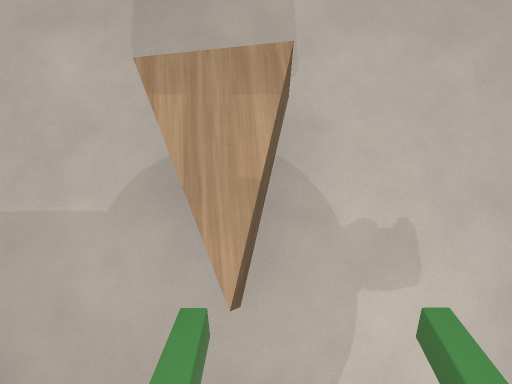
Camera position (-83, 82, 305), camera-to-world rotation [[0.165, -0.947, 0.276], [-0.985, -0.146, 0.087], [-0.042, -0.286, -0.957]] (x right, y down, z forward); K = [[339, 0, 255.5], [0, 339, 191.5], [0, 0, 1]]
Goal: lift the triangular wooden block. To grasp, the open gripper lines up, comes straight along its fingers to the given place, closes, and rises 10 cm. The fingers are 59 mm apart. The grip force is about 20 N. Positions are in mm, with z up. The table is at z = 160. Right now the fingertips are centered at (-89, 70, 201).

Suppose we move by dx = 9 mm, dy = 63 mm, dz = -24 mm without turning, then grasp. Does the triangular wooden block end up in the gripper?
No
